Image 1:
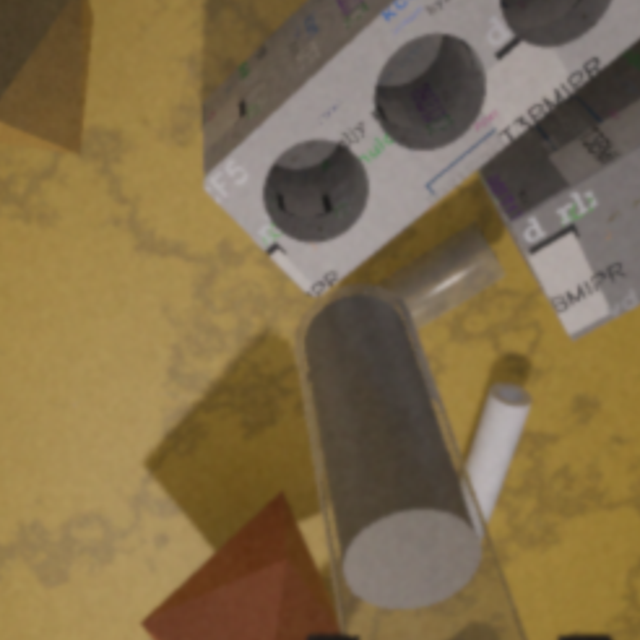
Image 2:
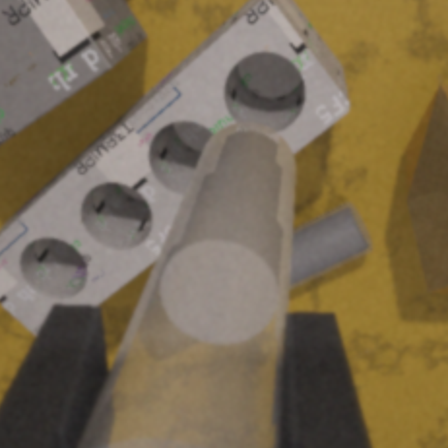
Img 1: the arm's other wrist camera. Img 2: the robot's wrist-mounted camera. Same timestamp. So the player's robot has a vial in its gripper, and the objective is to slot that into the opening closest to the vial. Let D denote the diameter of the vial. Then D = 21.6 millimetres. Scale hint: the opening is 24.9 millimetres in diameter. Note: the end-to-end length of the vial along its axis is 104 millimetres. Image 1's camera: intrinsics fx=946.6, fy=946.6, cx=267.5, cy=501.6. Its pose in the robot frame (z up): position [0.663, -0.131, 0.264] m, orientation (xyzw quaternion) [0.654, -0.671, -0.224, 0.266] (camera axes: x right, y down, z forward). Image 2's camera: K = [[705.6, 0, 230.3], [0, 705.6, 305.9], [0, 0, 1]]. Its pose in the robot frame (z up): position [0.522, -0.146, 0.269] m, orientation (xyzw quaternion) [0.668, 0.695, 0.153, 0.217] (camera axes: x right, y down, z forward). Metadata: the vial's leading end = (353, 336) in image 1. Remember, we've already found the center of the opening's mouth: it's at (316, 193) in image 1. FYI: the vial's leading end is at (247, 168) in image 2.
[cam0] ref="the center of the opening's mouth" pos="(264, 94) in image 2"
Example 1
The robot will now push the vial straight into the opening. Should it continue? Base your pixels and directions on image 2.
Yes. It's lined up and straight, so guide it straight in.
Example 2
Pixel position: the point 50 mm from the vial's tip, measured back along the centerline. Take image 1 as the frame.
(401, 522)
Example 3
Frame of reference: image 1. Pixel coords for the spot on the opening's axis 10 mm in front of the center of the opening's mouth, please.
(320, 211)
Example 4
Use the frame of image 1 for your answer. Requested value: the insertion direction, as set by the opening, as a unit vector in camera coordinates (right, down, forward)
[-0.06, -0.65, 0.76]
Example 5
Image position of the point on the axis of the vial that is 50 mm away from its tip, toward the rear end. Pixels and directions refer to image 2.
(224, 270)
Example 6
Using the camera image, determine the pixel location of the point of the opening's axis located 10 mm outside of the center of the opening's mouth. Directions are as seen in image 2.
(262, 102)
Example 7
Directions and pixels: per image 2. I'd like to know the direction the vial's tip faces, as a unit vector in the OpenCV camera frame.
[0.10, -0.50, 0.86]
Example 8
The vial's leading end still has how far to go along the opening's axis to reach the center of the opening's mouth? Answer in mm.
65.4 mm
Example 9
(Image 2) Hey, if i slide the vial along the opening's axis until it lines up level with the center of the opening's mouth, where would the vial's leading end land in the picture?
(264, 96)
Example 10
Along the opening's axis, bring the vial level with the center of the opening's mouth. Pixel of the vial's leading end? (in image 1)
(316, 190)
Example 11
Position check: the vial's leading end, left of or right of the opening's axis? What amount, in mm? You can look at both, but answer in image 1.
right, 0.2 mm
